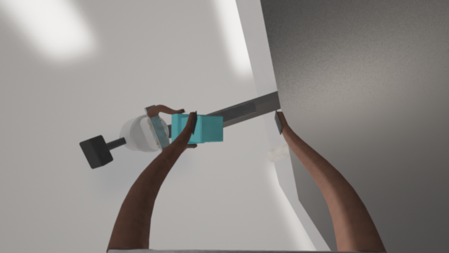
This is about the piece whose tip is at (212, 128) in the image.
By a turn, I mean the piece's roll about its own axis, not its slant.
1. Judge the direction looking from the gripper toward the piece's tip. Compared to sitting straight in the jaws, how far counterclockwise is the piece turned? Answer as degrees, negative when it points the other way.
21.3
